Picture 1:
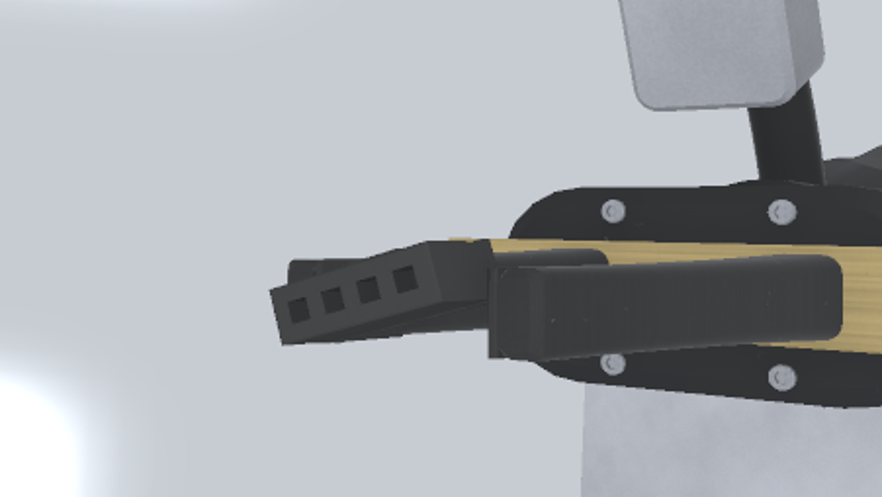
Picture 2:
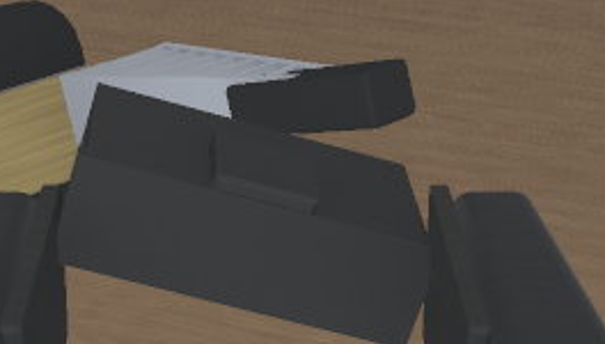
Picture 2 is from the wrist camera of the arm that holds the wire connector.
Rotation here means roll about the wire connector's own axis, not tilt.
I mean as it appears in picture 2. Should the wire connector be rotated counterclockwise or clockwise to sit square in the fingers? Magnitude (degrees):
17° counterclockwise

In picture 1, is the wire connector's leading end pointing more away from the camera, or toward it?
toward
